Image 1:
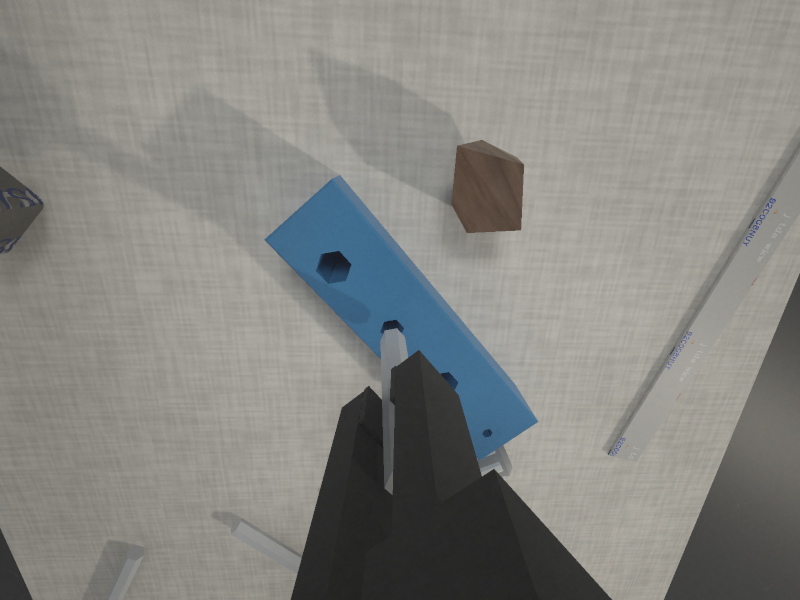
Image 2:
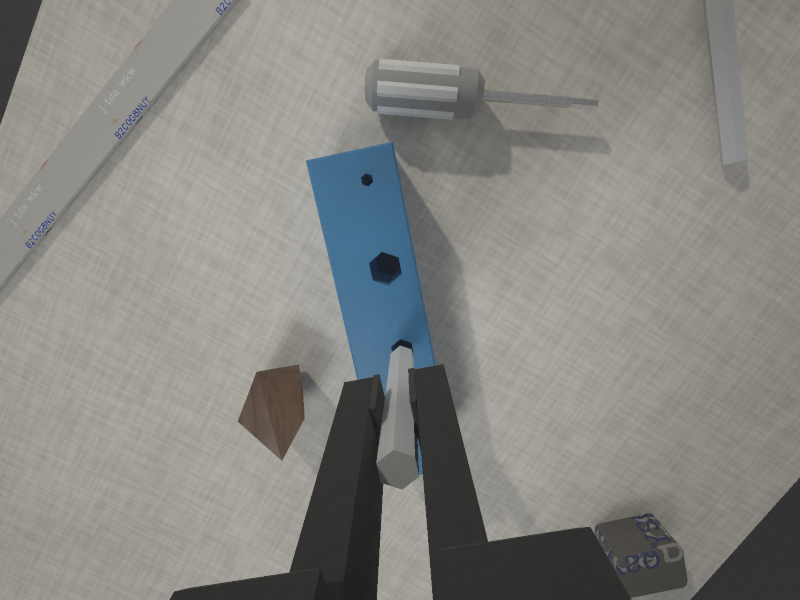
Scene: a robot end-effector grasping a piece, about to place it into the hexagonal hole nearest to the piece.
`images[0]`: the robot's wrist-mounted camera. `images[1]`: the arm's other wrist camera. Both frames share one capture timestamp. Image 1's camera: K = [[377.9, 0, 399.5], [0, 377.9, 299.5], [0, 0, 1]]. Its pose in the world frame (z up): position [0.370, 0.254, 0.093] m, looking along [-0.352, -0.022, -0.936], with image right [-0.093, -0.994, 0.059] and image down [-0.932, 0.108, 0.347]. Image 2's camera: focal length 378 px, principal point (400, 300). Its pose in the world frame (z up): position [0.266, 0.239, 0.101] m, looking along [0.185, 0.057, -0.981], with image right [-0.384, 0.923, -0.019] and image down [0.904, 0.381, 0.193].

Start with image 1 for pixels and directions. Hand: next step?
It's lined up and straight, so slide it straight in.
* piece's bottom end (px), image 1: (392, 339)
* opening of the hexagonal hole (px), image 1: (391, 330)
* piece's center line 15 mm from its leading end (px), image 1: (394, 359)
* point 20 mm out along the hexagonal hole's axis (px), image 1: (394, 356)
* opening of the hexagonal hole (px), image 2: (402, 350)
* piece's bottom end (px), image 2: (402, 357)
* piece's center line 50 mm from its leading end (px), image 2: (399, 430)
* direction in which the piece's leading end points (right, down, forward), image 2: [0.02, -0.19, 0.98]
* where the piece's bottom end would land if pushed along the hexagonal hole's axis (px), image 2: (402, 350)
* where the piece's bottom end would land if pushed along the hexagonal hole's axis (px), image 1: (391, 330)
